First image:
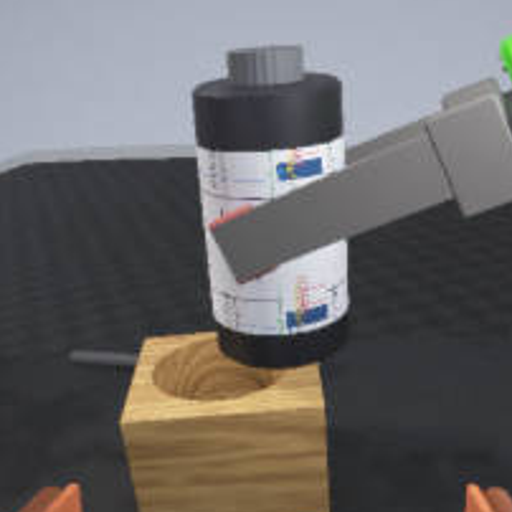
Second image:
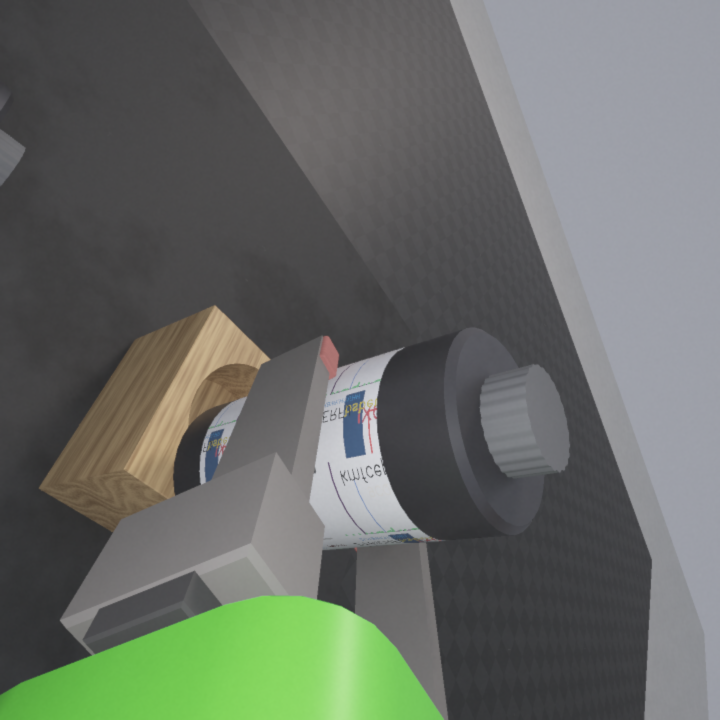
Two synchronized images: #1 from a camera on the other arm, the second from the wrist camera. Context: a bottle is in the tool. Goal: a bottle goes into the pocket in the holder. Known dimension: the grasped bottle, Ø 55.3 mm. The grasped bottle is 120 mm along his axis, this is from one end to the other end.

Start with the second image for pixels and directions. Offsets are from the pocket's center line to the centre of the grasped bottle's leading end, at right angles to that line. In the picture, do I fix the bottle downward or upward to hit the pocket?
Fix it upward in the picture.
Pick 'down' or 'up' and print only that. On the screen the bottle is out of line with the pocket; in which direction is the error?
down
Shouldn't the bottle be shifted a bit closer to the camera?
No
